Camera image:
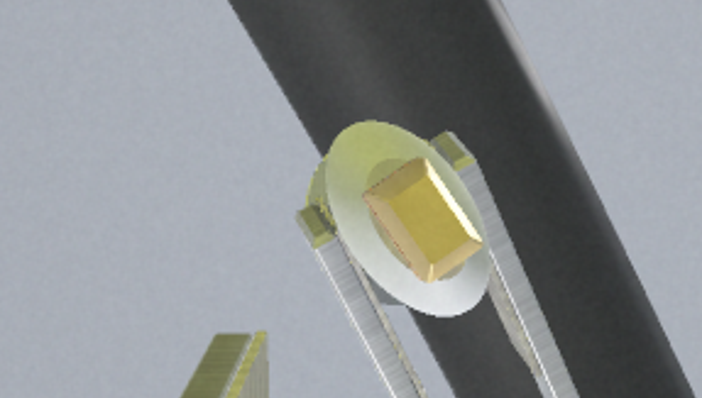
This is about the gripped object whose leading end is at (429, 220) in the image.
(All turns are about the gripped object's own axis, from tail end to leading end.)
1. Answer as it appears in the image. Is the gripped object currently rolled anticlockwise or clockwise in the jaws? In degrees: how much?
6° anticlockwise
